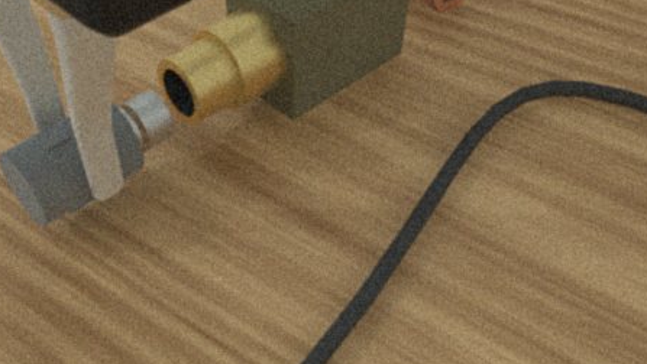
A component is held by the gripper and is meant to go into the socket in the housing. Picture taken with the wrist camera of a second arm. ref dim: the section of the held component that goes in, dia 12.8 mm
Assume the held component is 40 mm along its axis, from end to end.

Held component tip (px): [159, 113]
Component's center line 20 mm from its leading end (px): [93, 150]
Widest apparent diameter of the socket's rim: 53 px
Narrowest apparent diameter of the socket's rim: 22 px
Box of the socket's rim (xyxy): [162, 68, 194, 116]
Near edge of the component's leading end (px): [167, 108]
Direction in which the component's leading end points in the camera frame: [0.76, -0.55, 0.36]
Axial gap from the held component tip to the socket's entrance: 0.0073 m
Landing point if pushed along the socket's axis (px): [181, 100]
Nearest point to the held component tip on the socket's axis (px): [155, 106]

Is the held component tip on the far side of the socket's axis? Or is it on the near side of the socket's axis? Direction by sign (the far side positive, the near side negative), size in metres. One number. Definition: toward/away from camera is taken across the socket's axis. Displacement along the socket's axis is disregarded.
0.0004
